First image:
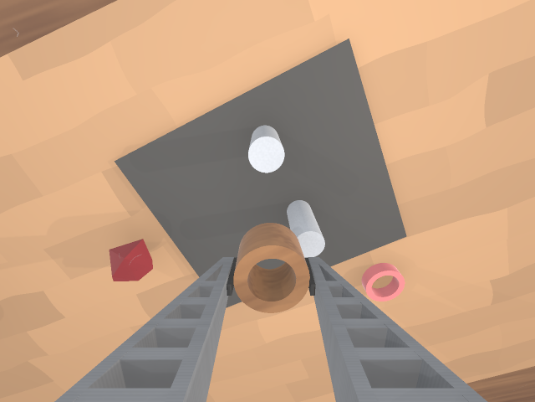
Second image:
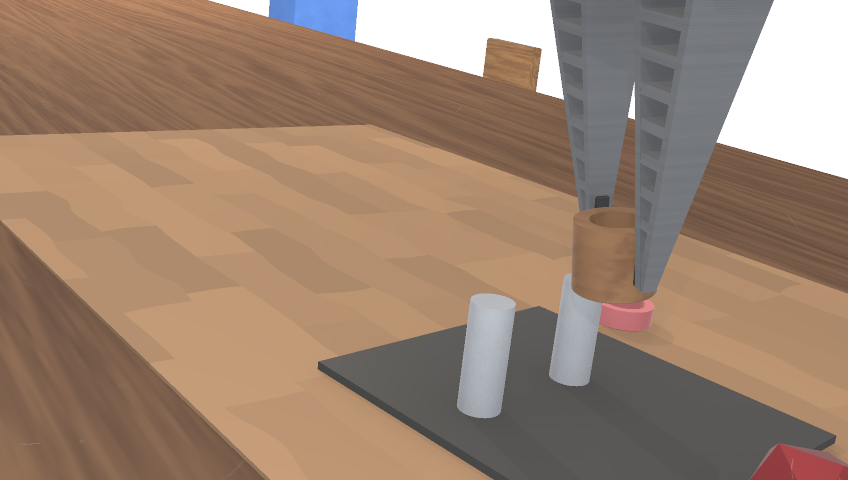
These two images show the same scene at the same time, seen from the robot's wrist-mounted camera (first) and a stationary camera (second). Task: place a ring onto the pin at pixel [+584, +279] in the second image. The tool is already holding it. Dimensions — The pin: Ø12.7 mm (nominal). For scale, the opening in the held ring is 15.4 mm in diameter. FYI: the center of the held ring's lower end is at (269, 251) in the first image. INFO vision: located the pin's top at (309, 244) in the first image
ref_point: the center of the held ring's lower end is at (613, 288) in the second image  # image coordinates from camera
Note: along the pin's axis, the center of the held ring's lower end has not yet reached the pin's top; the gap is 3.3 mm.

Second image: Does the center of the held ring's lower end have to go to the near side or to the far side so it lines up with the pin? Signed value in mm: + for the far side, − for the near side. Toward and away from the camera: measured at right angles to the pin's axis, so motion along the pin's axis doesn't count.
14
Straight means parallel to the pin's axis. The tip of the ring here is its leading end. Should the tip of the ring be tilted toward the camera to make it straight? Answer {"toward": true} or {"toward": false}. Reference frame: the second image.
{"toward": true}
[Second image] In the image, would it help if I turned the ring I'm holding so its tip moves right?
No
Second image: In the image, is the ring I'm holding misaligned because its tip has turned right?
Yes
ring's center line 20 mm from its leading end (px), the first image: (271, 279)
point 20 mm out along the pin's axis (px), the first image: (319, 276)
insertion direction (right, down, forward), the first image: [-0.03, -0.40, 0.92]
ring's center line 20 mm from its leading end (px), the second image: (616, 222)
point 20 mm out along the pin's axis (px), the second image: (595, 216)
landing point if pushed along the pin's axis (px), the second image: (611, 299)
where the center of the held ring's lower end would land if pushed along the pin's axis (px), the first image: (269, 246)
